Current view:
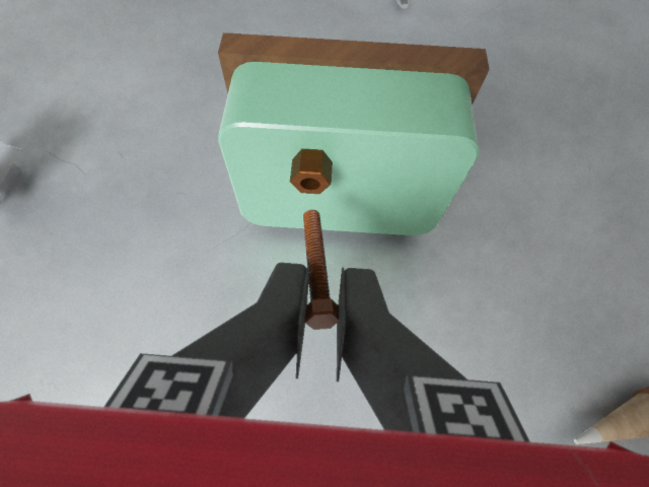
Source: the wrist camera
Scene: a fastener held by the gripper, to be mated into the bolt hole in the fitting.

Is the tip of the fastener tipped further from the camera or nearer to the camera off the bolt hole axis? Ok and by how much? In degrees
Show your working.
If it were straight, the fastener would be seen about 59° from end-on
It's seen about 45° from end-on
Its back end leans 59 - 45 = 14° nearer to the camera, so its tip points further from the camera
=> 14° further
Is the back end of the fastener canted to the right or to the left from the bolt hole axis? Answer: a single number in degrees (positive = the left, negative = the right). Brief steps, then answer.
Tip at x=311, y=215
30 mm back along its center line: x=319, y=288
If it were straight, that would be at x=304, y=298
The difference has a component of 13.2 px to the right
At about 3.33 px/mm, that's 13.2 / 3.33 = 4.0 mm
Its back end leans asin(4.0 / 30) = 8° that way, so its tip points to the left
=> -8
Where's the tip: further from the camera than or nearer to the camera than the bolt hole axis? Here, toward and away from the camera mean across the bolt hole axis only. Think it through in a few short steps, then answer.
Tip at x=311, y=215, bolt hole at x=310, y=184
Gap along the axis ≈ 10.2 mm
Pushed straight in, it lands at x=313, y=190
Its miss has a component of 5.9 px further from the camera
Scale that way ≈ 1.66 px/mm
Offset = 5.9 / 1.66 = 3.6 mm
=> Further
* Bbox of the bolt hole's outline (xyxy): [300, 178, 320, 190]
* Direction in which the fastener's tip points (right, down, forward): [-0.09, -0.76, 0.64]
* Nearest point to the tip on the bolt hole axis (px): x=308, y=209
